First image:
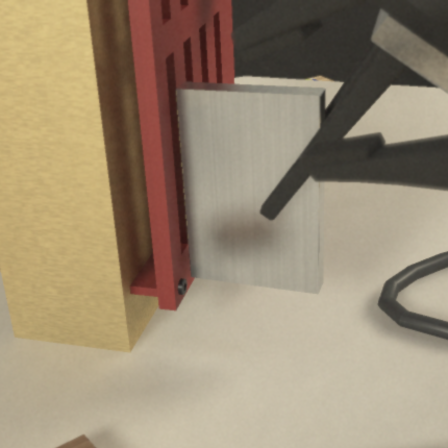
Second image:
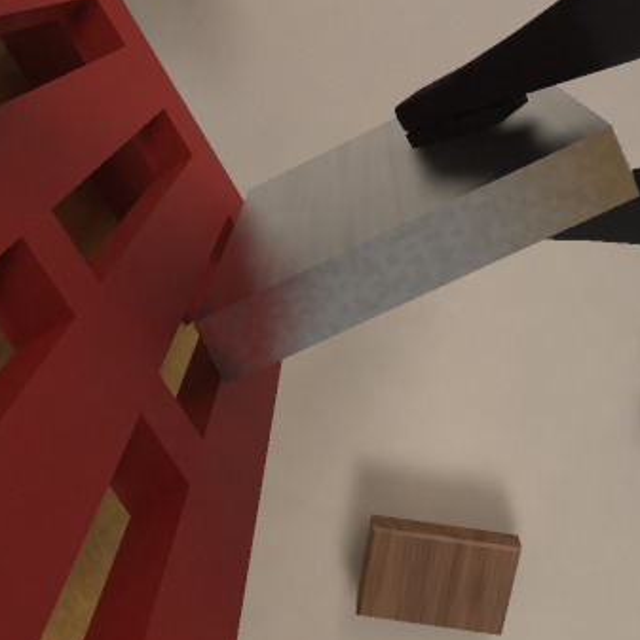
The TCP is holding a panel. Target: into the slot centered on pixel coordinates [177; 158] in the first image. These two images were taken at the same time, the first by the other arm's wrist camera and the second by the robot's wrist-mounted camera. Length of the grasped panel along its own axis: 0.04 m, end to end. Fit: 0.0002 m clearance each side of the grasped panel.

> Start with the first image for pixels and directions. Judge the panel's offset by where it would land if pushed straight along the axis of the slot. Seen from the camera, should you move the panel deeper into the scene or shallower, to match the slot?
Shallower

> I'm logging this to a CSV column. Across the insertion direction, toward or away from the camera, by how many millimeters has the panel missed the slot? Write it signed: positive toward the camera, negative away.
-4.1

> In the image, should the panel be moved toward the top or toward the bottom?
Top

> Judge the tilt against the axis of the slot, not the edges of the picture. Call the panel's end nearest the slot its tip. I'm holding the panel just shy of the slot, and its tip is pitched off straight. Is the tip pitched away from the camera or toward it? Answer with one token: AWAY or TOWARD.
AWAY

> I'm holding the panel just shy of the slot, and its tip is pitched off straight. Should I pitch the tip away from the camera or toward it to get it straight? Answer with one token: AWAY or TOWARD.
TOWARD
